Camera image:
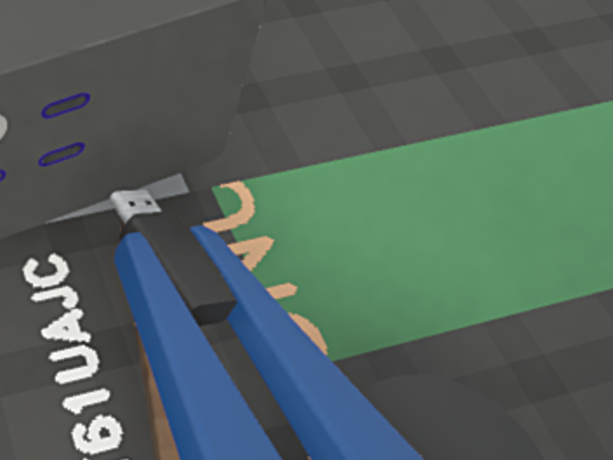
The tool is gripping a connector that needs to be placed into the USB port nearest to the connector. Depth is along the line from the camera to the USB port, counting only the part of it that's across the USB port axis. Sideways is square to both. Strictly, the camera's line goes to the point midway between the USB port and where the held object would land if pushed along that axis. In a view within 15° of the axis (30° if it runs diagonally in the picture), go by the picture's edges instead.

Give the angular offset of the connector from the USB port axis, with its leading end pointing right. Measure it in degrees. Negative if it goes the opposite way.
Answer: -3

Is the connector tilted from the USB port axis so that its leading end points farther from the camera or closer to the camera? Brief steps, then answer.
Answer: Leading end at (128, 195)
20 mm back along its center line: (188, 282)
If it were straight, that would be at (185, 289)
The difference has a component of 4.0 px closer to the camera
At about 2.41 px/mm, that's 4.0 / 2.41 = 1.7 mm
Its rear end leans asin(1.7 / 20) = 5° that way, so its leading end points farther from the camera
Answer: Farther

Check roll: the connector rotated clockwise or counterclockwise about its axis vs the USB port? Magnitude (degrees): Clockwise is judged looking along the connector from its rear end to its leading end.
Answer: Clockwise, 24°

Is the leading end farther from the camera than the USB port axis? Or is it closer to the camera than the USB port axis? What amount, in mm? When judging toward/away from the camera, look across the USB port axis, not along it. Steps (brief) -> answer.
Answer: Leading end at (128, 195), USB port at (65, 105)
Gap along the axis ≈ 24.4 mm
Pushed straight in, it lands at (68, 96)
Its miss has a component of 6.9 px closer to the camera
Scale that way ≈ 2.95 px/mm
Offset = 6.9 / 2.95 = 2.3 mm
Answer: Closer, 2.3 mm
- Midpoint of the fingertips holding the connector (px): (161, 237)
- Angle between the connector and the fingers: 5°
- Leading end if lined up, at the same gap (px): (125, 204)
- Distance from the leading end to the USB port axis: 2.7 mm
